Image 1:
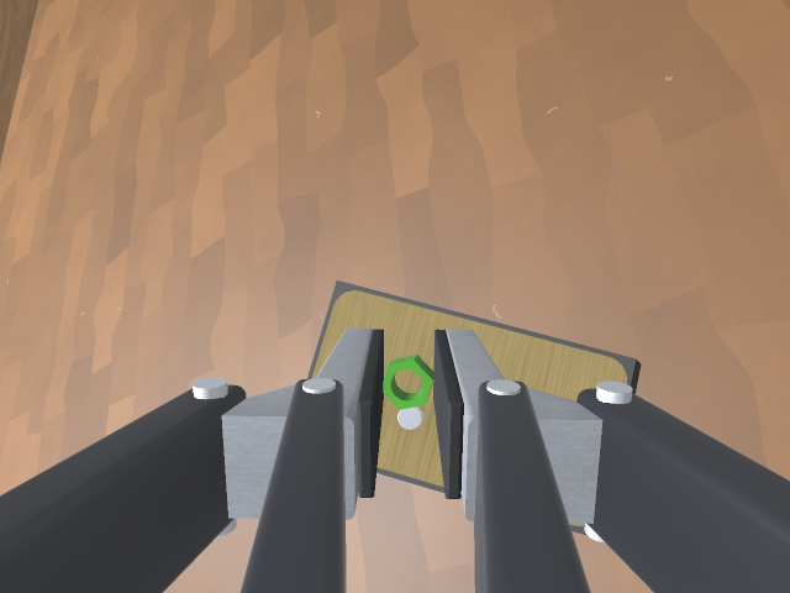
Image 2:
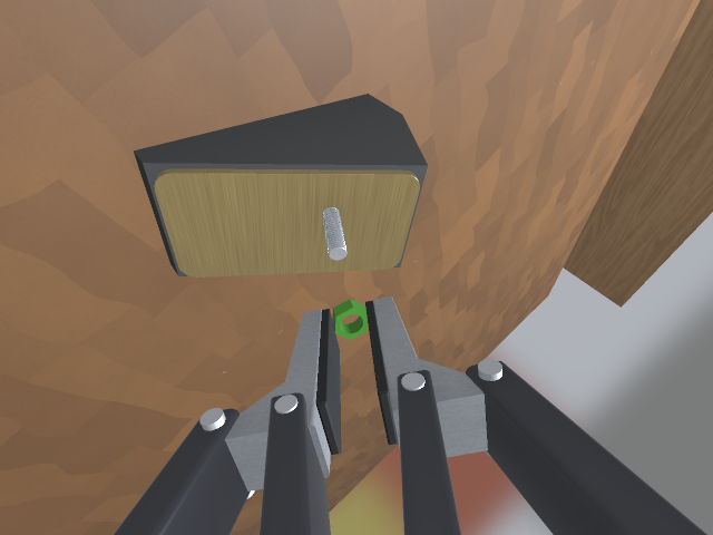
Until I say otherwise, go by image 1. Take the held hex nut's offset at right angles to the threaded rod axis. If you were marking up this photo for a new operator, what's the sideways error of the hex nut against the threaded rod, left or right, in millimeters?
Right, 0.7 mm
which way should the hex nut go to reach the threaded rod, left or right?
left
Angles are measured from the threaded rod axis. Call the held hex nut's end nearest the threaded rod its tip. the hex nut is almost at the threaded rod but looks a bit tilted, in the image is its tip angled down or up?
its tip is angled up.
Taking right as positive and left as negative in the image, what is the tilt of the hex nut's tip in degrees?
7°
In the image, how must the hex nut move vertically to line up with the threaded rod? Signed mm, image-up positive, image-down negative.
-8.6 mm
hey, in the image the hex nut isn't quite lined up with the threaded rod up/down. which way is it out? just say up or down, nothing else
up
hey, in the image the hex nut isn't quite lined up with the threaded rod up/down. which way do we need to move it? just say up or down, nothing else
down
